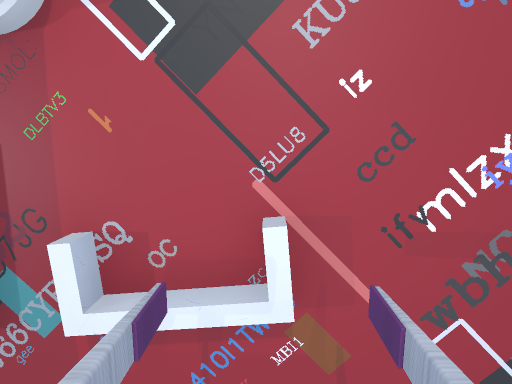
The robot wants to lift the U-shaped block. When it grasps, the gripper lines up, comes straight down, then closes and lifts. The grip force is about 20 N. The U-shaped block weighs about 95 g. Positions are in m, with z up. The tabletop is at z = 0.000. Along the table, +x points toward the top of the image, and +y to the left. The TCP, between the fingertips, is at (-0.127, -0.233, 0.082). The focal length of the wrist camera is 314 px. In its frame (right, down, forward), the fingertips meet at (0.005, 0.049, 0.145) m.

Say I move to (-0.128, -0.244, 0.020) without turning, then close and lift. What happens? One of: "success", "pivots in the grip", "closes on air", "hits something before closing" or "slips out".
success

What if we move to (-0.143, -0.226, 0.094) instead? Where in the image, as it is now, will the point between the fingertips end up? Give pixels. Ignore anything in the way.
(250, 347)

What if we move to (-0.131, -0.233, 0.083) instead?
(266, 307)

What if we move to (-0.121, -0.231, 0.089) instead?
(260, 294)

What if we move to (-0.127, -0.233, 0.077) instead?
(266, 293)

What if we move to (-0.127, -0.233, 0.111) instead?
(265, 337)

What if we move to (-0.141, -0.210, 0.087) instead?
(215, 333)

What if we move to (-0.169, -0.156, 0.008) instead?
(159, 301)

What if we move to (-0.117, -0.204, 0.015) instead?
(223, 235)
